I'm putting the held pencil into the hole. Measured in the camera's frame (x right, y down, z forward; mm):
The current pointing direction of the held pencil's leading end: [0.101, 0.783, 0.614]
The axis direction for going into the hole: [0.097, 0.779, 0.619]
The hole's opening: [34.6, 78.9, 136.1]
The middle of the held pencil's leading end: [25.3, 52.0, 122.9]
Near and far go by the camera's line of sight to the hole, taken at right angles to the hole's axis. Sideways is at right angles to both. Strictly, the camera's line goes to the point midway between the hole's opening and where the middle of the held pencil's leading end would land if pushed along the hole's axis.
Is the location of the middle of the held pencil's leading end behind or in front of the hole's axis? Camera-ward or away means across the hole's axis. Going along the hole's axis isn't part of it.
Behind
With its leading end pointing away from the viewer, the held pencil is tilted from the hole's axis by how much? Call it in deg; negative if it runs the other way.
-0.3
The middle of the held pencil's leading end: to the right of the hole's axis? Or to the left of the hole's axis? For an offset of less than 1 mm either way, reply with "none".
Left
